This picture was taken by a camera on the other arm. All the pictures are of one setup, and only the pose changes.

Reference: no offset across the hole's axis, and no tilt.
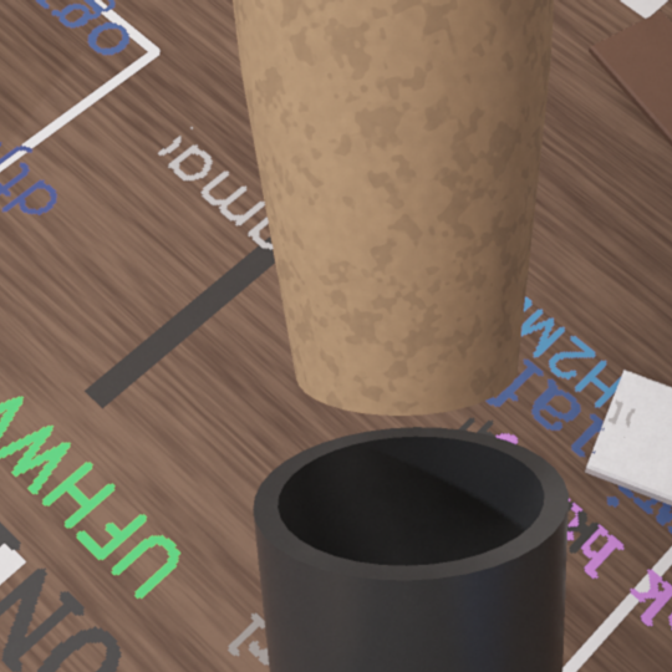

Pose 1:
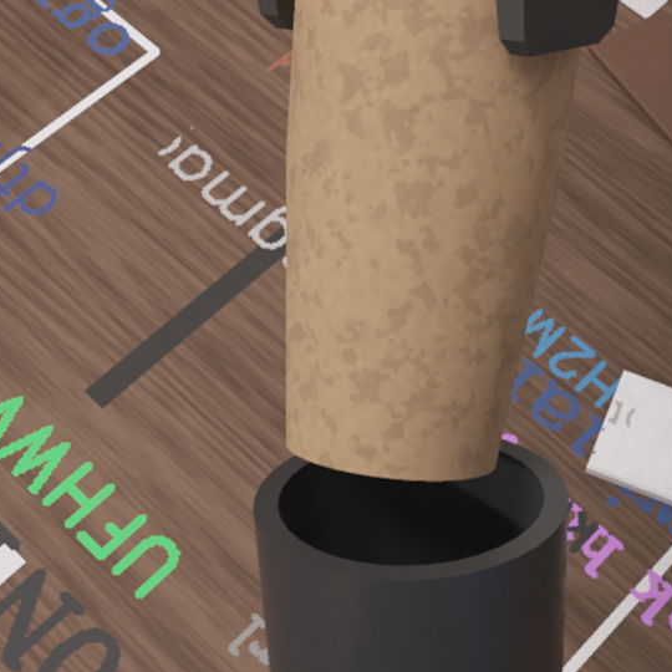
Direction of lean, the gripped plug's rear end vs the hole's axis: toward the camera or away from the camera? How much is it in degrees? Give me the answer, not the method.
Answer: 14° away
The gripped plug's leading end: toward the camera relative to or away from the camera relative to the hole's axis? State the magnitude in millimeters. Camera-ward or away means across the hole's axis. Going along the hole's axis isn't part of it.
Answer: 1.6 mm away

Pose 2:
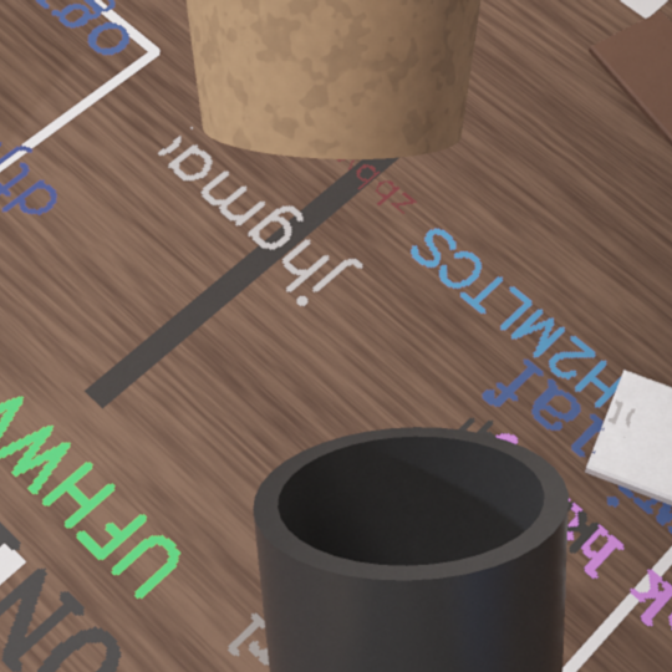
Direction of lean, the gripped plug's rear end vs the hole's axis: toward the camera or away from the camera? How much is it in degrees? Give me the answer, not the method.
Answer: 0°
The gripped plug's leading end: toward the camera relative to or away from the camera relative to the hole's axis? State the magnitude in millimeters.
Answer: 3.8 mm toward

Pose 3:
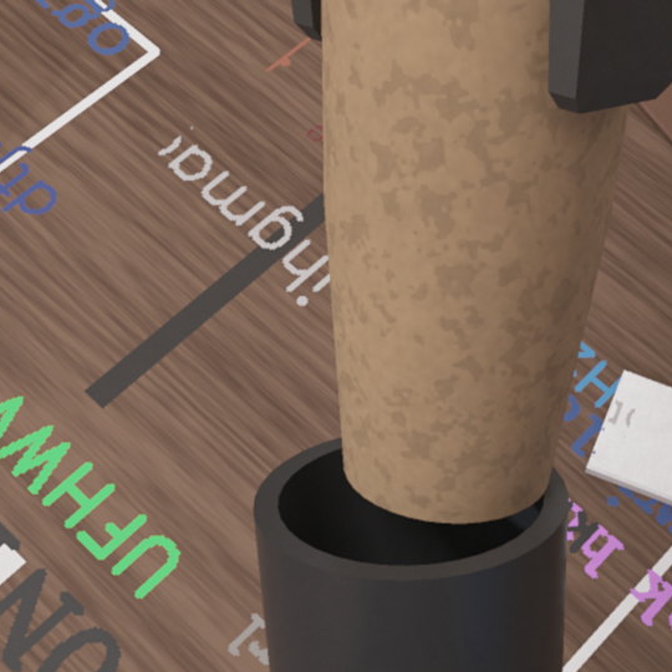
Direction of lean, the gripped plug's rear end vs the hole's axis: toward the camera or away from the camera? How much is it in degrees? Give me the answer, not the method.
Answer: 3° toward
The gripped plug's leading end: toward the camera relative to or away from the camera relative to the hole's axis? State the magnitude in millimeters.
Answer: 2.7 mm away

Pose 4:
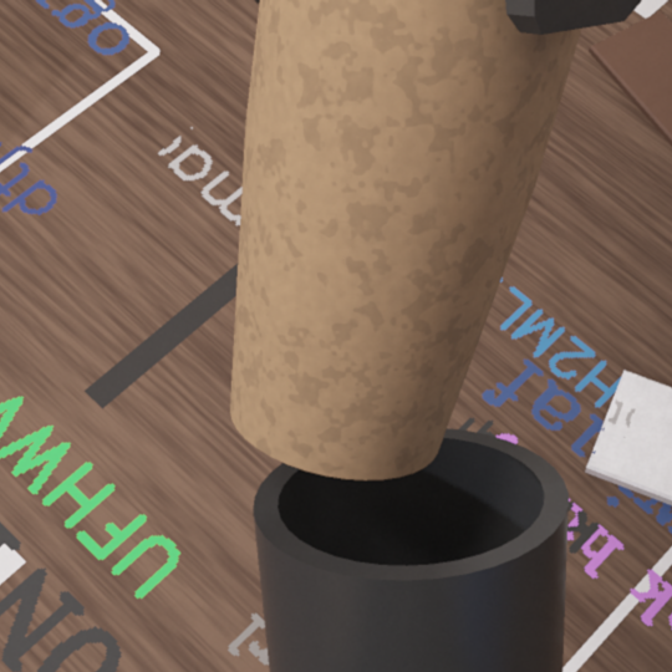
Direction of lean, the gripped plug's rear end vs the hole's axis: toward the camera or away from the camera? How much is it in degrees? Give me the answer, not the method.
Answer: 3° toward
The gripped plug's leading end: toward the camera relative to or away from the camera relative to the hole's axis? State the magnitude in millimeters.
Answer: 2.5 mm away
